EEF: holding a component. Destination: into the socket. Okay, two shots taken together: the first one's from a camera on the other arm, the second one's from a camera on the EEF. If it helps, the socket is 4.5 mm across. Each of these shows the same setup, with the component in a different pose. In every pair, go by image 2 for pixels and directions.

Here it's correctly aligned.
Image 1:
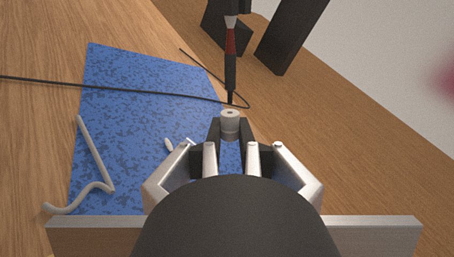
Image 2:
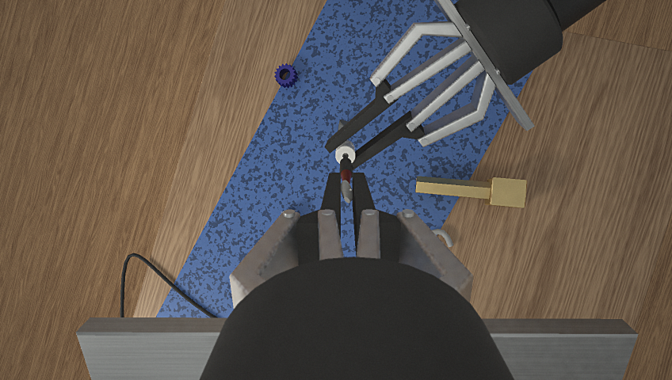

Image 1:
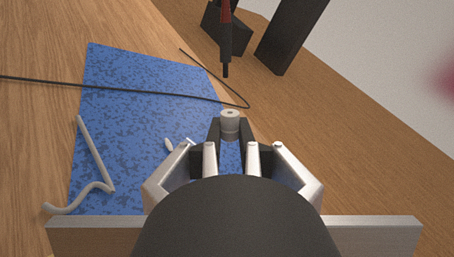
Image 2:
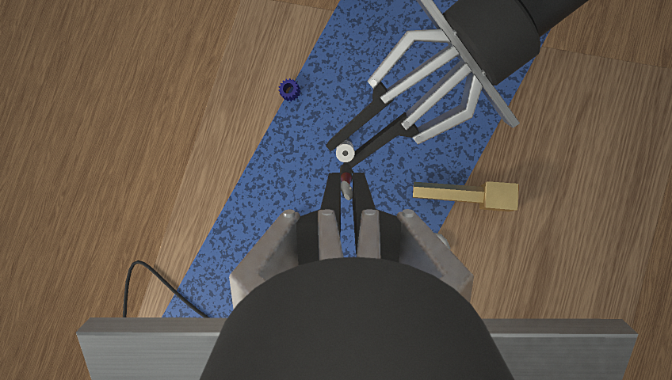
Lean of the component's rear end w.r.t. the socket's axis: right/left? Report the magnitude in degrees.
Left, 0.1 degrees
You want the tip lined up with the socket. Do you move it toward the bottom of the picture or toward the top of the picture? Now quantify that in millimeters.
Up, 4.3 mm
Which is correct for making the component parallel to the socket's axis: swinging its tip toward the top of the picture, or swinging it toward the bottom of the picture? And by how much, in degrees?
Up, 0.4 degrees
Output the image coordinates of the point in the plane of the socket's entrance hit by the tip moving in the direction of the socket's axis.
(345, 158)

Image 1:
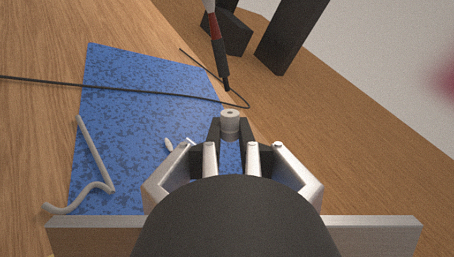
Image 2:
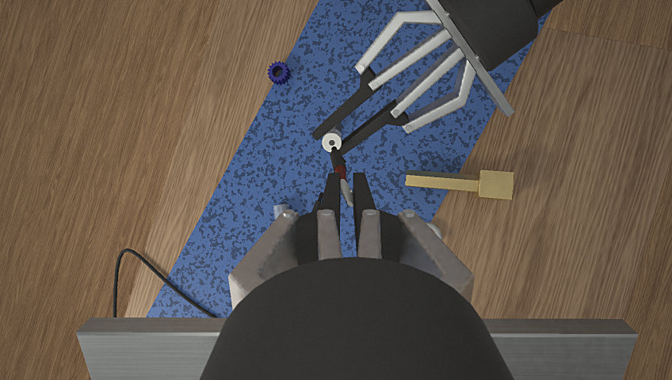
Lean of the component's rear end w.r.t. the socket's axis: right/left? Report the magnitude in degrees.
Right, 7.2 degrees
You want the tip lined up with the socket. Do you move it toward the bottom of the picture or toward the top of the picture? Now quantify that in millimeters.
Up, 0.6 mm
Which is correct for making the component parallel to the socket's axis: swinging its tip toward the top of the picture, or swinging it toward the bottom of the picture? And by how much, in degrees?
Down, 8.7 degrees
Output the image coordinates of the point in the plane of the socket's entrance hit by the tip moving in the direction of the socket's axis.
(334, 143)

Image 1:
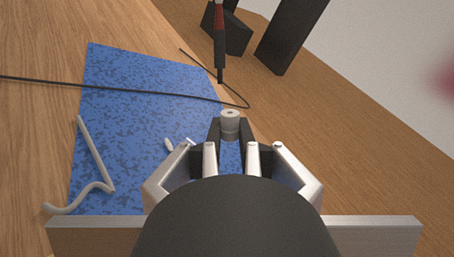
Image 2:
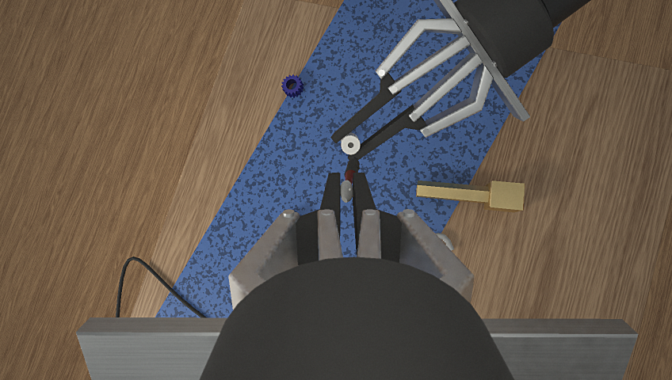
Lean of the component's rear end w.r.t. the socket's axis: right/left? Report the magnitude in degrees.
Left, 5.9 degrees
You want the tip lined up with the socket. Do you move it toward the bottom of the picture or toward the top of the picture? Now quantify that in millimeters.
Up, 7.6 mm
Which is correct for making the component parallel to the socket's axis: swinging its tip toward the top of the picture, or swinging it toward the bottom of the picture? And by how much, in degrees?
Down, 5.0 degrees
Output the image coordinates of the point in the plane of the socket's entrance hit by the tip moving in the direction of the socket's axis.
(353, 154)
